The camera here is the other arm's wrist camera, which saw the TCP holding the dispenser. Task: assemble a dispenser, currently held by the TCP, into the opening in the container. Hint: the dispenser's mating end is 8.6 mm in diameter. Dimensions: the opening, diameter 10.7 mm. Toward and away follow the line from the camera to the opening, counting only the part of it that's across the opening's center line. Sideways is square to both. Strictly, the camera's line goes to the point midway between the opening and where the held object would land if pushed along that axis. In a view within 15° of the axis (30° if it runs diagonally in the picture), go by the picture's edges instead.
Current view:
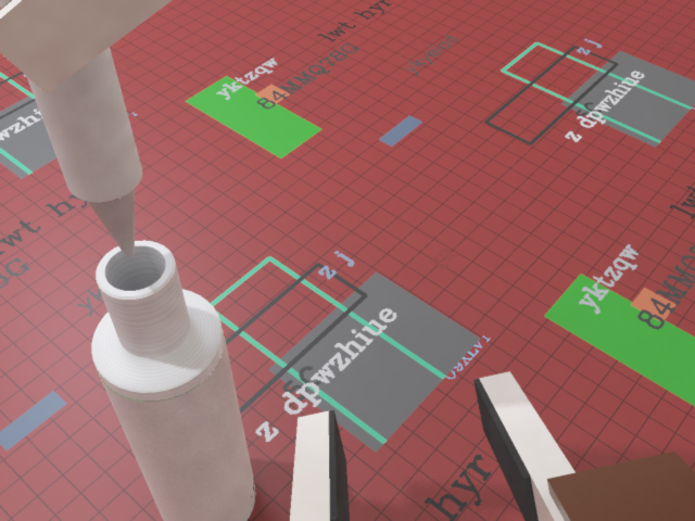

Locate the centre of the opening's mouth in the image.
(135, 267)

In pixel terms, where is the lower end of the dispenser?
(129, 253)

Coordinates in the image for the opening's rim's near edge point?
(142, 289)

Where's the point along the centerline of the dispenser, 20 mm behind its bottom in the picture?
(101, 166)

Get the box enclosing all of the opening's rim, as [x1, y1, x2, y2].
[104, 245, 165, 291]

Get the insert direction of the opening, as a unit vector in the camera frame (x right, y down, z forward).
[0.00, 0.66, 0.75]

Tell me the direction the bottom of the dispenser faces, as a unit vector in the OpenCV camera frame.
[0.00, 0.66, 0.75]

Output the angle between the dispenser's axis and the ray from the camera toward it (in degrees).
44.4°

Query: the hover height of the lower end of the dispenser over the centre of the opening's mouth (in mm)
4.0 mm

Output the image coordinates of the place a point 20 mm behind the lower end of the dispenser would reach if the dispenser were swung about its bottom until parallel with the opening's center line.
(102, 166)

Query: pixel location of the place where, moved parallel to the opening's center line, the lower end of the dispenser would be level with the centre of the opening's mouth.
(134, 268)

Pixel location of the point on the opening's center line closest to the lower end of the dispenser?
(130, 252)

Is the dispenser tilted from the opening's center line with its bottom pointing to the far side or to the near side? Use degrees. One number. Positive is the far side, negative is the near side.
0.0
